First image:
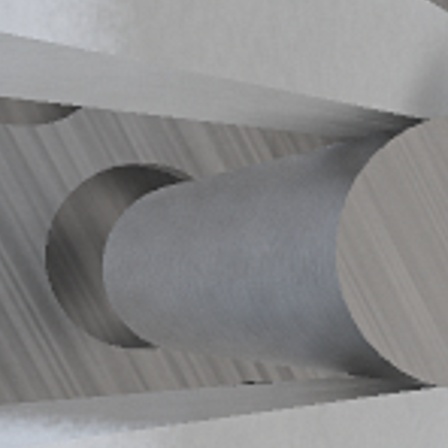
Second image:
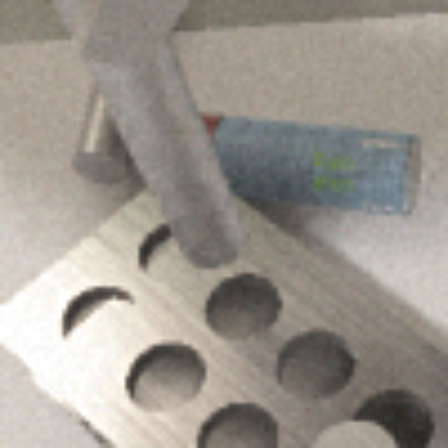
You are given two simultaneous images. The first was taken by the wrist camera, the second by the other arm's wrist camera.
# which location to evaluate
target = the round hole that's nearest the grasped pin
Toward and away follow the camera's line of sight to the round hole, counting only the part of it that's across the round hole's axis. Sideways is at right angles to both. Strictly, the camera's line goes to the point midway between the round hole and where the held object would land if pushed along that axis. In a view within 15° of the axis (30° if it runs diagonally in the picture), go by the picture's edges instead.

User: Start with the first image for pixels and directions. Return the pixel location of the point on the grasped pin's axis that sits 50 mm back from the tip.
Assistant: (332,260)

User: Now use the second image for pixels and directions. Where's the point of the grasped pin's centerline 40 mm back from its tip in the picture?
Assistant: (154,108)

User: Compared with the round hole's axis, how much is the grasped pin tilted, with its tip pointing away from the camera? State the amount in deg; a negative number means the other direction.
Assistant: 0

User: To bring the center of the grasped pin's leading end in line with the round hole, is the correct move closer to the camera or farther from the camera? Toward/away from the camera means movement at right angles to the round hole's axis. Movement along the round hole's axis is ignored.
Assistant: closer

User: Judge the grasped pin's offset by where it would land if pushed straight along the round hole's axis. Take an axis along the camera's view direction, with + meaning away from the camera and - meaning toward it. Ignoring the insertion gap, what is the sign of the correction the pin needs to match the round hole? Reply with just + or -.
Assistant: -

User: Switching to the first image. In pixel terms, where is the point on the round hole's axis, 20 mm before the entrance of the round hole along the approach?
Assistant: (181,254)

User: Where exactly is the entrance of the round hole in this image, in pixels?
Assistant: (143,256)

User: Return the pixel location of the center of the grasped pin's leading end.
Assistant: (189,267)

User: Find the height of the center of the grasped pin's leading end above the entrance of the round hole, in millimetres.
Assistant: 24 mm

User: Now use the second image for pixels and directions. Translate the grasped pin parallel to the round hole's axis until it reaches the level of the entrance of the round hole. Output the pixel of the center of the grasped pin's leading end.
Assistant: (242,302)

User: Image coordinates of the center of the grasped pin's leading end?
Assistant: (213,240)

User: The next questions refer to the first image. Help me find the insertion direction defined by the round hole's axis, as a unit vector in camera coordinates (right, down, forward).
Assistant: [-0.43, 0.00, 0.91]

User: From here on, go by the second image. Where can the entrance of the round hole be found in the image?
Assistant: (243,306)

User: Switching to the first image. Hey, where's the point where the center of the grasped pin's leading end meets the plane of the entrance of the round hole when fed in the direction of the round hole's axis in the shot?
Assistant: (142,269)
